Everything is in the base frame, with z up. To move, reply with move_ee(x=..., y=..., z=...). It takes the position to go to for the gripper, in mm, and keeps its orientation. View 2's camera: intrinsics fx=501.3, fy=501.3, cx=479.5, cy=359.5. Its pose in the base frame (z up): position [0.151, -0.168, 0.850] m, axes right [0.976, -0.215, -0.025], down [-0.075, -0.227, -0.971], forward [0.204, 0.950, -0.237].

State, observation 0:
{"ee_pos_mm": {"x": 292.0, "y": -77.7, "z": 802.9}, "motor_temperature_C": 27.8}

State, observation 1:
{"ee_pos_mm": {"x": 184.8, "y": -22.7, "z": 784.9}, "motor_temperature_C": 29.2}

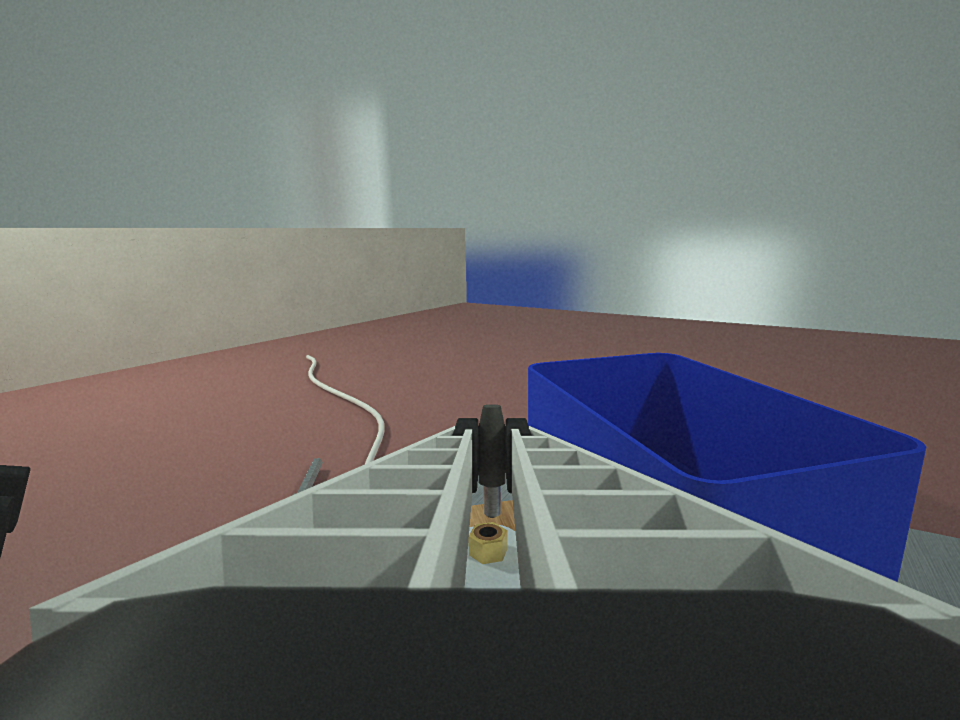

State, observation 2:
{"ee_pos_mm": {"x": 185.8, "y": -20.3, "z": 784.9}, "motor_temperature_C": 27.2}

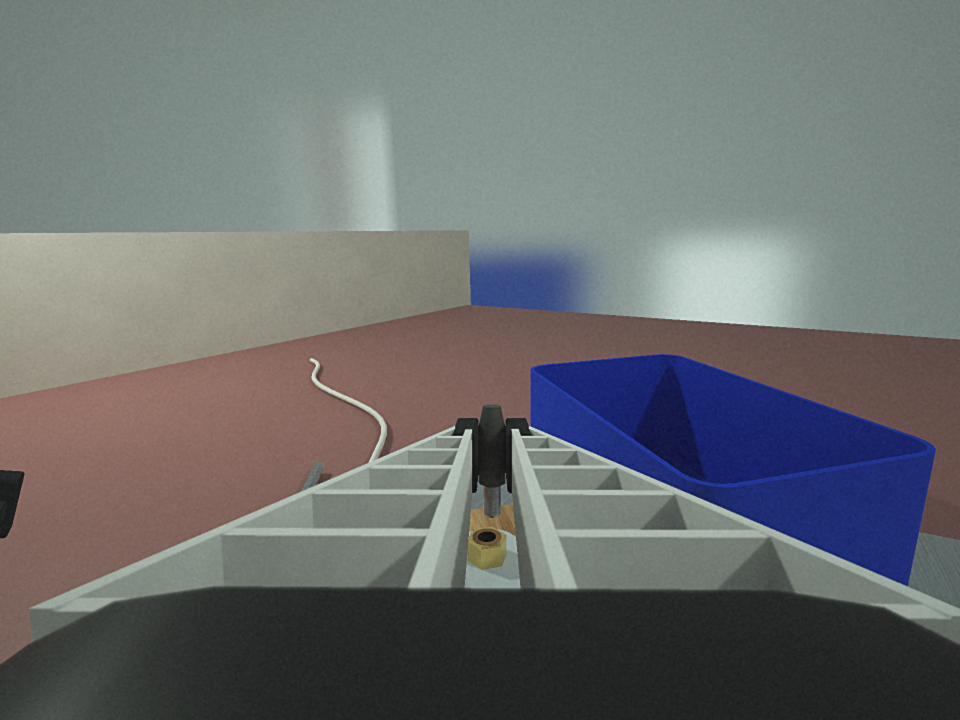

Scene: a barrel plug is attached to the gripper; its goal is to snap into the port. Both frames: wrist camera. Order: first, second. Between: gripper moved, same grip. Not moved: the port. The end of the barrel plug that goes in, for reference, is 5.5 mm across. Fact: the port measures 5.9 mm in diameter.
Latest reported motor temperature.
27.2 C
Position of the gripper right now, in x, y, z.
{"x": 185.8, "y": -20.3, "z": 784.9}
